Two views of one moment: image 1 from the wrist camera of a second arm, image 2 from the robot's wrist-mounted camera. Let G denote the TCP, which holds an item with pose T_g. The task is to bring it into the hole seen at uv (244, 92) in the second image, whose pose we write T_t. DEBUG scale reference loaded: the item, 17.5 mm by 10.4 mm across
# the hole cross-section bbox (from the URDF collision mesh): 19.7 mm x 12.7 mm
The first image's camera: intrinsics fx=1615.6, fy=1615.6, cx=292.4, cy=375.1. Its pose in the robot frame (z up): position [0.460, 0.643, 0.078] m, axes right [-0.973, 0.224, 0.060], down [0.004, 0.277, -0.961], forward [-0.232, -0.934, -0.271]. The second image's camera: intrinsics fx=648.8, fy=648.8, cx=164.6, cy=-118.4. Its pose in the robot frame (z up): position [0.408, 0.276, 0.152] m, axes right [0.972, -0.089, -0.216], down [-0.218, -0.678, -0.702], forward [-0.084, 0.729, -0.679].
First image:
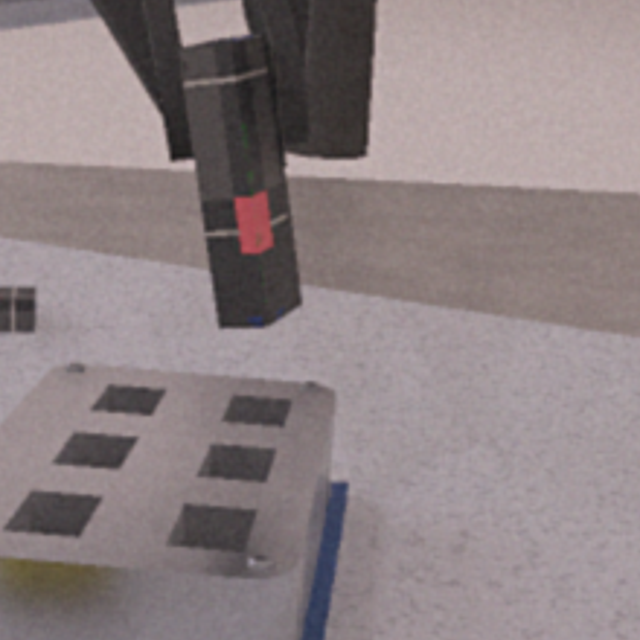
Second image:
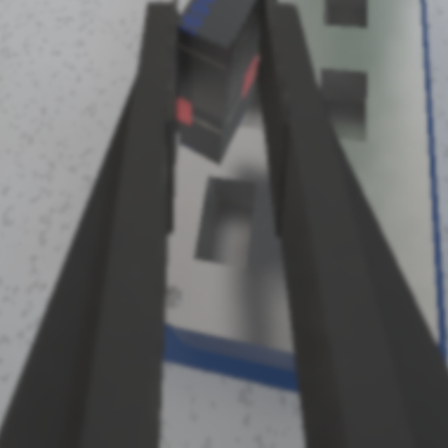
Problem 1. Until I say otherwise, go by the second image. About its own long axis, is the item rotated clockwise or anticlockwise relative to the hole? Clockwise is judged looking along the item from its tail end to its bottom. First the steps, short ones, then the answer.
Across its bottom, its midline runs from (196, 112) to (236, 132)
Matched to the hole, that would run from (194, 118) to (238, 126)
So it's rolled about 17° clockwise
Answer: Clockwise
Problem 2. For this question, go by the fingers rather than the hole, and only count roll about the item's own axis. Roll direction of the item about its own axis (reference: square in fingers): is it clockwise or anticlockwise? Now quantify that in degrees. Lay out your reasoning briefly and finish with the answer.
Across its bottom, its midline runs from (196, 112) to (236, 132)
Square in the fingers, that would run from (193, 122) to (238, 122)
So it's rolled about 27° clockwise
Answer: Clockwise, 27°
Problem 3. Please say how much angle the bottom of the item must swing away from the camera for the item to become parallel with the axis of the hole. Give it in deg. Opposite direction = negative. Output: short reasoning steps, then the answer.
If it were straight, the item would be seen about 27° from end-on
It's seen about 23° from end-on
Its tail end leans 27 - 23 = 4° nearer to the camera, so its bottom points further from the camera
Answer: -4
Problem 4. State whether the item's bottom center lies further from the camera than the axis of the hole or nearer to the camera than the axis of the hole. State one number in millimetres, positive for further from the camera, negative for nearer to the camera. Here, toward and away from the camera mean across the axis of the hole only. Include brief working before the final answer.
The second image: bottom at (216, 122), hole at (244, 92)
The first image: bottom at (261, 317), hole at (237, 462)
Let g be the gap along the axis, d the offset away from the second image's camera, and s the offset to the right in the second image
s ≈ -9.2 mm
In the second image it looks -4.8 mm out along the axis: 0.47 g + 0.88 d + 0.04 s = -4.8
In the first image it looks 28.0 mm out along the axis: 0.95 g - 0.31 d - 0.11 s = 28.0
Solving: g = 22.8 mm, d = -17.2 mm
Answer: -17.2
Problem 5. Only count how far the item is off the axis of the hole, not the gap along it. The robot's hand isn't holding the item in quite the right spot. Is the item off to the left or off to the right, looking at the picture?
It's off to the left.
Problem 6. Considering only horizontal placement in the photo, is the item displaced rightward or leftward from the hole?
It's displaced leftward.
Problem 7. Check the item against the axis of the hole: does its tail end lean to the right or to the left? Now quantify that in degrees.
Right, 10°
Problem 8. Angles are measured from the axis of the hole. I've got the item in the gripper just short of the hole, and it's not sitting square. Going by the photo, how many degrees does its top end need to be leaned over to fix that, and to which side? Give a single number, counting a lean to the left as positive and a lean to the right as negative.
10°
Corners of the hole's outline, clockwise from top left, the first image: (211, 443), (277, 448), (266, 483), (196, 476)
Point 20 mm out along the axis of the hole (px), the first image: (243, 357)
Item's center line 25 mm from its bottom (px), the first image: (244, 188)
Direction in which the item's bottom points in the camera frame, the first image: [0.13, 0.96, 0.25]
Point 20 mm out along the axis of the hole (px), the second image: (234, 55)
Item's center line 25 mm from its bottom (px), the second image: (218, 72)
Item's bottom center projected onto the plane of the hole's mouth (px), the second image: (230, 162)
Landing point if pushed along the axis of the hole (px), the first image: (255, 431)
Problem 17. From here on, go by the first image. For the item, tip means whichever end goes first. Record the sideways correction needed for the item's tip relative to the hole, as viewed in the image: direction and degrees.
Left, 11°
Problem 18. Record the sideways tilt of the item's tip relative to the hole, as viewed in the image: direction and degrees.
Right, 11°
